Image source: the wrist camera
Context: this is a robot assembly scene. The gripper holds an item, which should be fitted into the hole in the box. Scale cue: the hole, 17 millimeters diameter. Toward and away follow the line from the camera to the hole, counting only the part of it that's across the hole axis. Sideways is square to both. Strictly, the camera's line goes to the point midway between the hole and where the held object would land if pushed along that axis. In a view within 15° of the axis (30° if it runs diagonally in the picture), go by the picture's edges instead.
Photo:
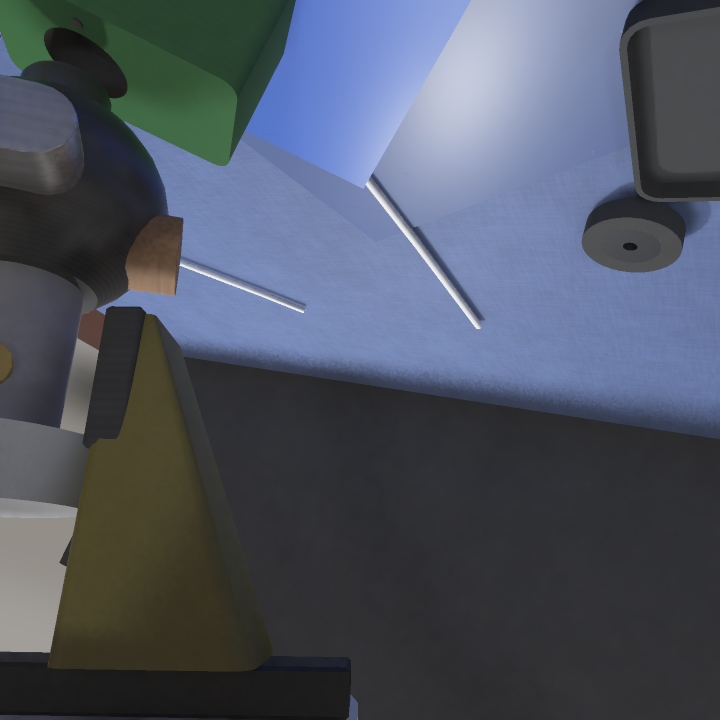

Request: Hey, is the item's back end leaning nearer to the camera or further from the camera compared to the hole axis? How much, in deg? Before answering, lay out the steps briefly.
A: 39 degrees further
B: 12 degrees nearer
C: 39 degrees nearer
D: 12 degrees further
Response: If it were straight, the item would be seen about 63° from end-on
It's seen about 51° from end-on
Its back end leans 63 - 51 = 12° nearer to the camera, so its tip points further from the camera
Answer: B

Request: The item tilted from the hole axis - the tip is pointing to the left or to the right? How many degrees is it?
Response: 13 degrees left

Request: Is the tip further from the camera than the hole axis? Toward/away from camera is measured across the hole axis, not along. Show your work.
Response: Tip at (67, 92), hole at (86, 64)
Gap along the axis ≈ 8.3 mm
Pushed straight in, it lands at (87, 61)
Its miss has a component of 3.5 px nearer to the camera
Scale that way ≈ 2.54 px/mm
Offset = 3.5 / 2.54 = 1.4 mm
Answer: no

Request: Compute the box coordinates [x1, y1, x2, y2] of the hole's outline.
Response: [43, 27, 127, 98]

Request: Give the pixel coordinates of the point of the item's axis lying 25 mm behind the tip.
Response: (42, 201)

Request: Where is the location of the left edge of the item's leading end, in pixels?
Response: (24, 70)

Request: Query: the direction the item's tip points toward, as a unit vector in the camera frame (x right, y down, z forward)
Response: [0.01, -0.94, 0.35]

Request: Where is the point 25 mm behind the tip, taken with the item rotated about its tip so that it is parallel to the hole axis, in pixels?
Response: (1, 195)
